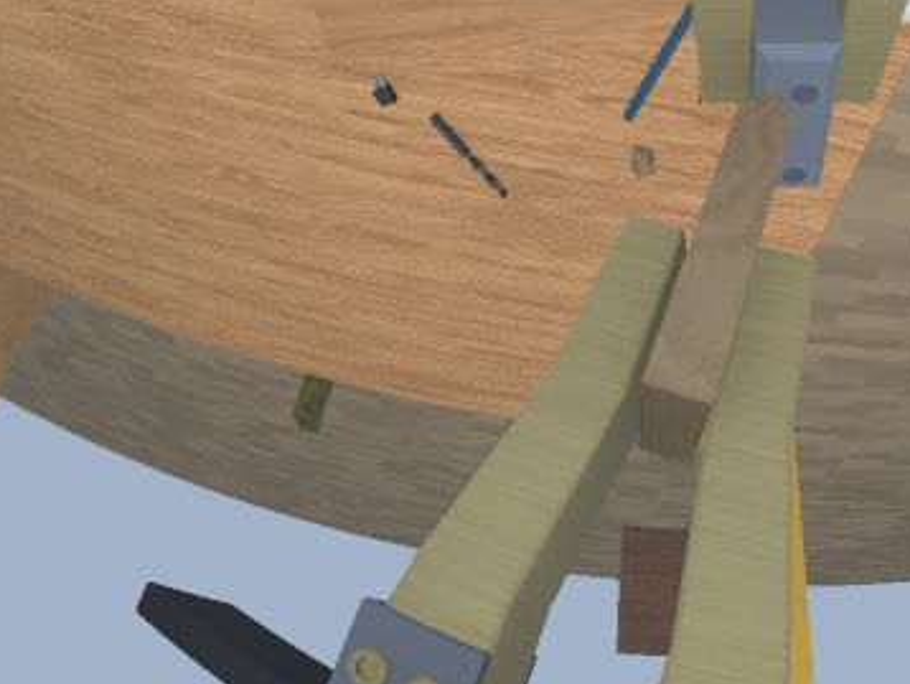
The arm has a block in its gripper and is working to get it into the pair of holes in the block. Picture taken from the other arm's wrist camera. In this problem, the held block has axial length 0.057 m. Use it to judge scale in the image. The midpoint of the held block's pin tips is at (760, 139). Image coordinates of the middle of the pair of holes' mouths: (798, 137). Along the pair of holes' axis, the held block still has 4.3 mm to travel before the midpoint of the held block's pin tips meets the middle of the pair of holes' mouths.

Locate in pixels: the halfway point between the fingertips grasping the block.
(720, 269)
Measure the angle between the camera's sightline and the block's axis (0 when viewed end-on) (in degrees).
50°
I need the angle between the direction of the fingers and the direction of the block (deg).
0°
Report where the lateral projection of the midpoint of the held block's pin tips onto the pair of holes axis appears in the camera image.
(800, 155)
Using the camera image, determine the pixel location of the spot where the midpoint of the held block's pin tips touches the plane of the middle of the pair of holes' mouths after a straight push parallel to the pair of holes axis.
(759, 122)
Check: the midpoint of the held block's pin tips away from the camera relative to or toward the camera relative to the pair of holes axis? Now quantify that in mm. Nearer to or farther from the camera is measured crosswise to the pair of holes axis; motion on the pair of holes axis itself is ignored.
toward, 5 mm
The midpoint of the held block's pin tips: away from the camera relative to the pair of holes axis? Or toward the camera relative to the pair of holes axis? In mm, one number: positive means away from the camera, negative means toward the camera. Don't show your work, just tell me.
-5
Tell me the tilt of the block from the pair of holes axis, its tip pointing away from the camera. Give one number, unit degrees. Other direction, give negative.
+2
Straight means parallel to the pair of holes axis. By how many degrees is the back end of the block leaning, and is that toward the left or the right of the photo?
15°, toward the left.
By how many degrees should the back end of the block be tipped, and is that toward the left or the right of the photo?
15°, toward the right.
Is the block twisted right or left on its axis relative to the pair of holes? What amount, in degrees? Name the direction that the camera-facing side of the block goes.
right, 7°
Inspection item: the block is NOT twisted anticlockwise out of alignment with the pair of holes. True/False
True
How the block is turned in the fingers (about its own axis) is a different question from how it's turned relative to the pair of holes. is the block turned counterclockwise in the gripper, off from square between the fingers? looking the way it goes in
no
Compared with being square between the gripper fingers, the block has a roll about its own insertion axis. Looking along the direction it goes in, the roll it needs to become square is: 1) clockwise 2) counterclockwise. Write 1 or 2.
2
